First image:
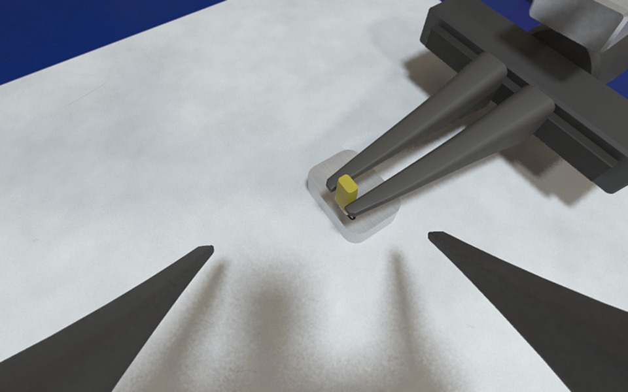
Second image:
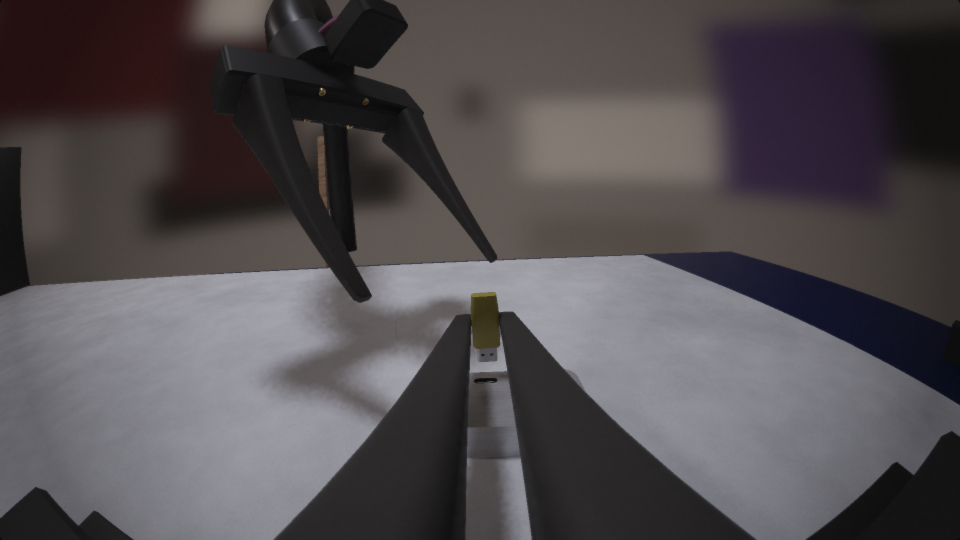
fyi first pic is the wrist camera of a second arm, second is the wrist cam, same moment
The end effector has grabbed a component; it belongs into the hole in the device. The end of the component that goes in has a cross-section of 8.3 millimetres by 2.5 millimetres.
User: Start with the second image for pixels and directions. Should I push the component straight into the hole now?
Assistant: Not yet. Shift the component 1.1 mm to the left and 3.8 mm toward the viewer. Then slide it straight in.
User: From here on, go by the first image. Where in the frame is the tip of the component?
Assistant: (343, 209)
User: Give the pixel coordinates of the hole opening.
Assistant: (349, 213)
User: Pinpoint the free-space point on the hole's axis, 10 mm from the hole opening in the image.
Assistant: (350, 204)
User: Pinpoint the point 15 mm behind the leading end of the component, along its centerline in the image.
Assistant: (345, 196)
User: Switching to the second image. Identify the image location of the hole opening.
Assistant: (485, 380)
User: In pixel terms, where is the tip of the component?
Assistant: (487, 360)
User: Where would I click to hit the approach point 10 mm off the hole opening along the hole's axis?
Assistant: (484, 359)
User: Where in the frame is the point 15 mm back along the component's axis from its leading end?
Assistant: (485, 327)
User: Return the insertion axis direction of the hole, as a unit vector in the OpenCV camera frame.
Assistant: [0.04, 0.98, 0.21]
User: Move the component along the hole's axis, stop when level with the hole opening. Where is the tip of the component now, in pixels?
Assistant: (488, 375)
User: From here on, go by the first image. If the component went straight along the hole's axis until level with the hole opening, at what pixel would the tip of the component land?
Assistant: (342, 214)
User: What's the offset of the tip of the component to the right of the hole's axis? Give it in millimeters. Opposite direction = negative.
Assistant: -3.5
